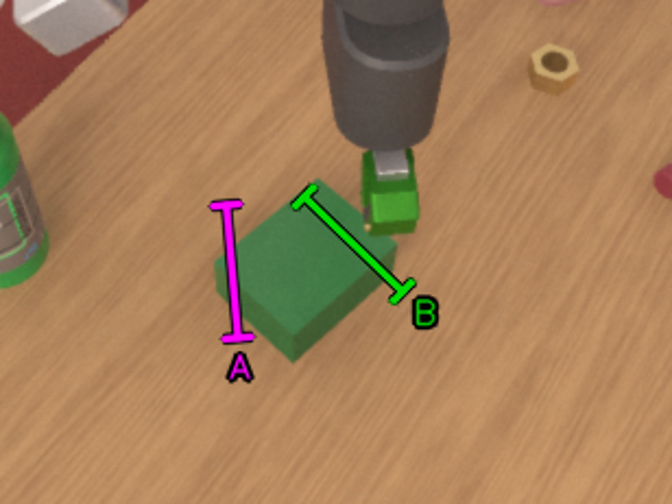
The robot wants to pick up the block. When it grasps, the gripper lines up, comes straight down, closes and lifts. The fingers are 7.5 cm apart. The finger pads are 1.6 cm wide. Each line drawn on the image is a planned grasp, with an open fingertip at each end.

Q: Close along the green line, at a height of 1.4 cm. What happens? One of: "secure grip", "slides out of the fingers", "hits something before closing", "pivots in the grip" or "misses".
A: secure grip
